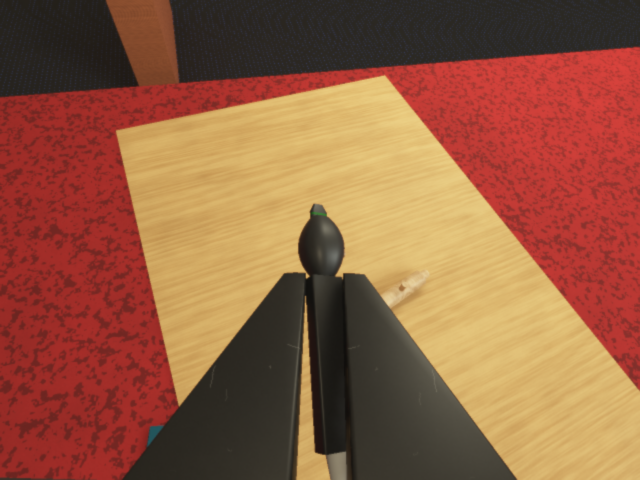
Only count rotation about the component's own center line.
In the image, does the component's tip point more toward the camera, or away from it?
Away

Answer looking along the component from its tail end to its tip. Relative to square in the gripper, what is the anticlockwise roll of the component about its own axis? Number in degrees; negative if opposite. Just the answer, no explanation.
-28

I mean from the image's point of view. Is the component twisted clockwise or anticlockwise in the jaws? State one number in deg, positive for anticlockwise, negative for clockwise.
-28

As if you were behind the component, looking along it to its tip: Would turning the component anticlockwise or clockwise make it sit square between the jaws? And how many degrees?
28° anticlockwise
